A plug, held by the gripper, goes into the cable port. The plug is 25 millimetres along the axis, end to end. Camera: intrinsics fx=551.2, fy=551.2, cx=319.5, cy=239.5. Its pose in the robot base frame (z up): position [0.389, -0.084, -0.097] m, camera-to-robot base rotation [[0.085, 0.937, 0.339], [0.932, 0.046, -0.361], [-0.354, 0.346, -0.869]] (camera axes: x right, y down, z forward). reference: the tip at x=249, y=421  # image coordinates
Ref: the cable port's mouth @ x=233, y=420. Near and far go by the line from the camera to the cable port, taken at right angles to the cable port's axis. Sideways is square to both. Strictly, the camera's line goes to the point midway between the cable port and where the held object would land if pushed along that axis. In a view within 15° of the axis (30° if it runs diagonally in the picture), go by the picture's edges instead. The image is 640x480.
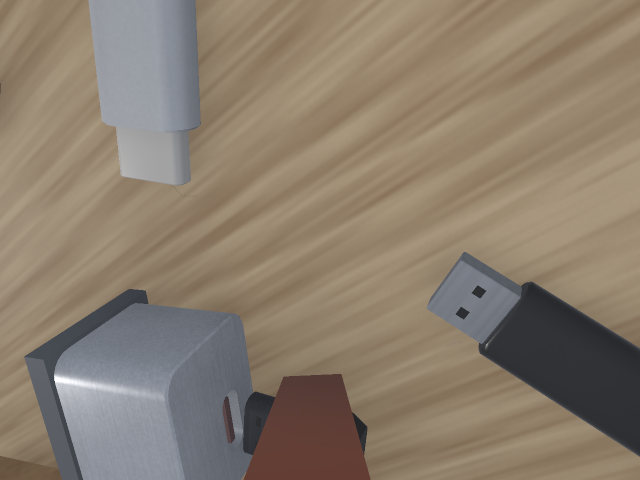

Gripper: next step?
Tilt the plug's rear end 6° toward the top of the picture and 5° toward the viewer, pivoting on its tip. Turn it 5° anticlockwise, as seen from its rear end. Shift the plug 0.8 mm away from the viewer. Then slide it straight in.
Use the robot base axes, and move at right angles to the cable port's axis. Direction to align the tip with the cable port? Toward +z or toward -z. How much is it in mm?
0.3 mm -z
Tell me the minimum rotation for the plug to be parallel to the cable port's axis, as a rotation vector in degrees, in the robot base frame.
[0, 0, 8]
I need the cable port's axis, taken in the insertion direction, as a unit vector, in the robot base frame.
[0.00, -1.00, 0.00]
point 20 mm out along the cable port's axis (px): x=316, y=436
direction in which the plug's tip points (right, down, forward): [-0.93, -0.18, 0.31]
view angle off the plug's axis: 69°
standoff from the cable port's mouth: 4.5 mm
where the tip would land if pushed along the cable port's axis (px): x=231, y=418
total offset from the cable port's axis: 0.9 mm
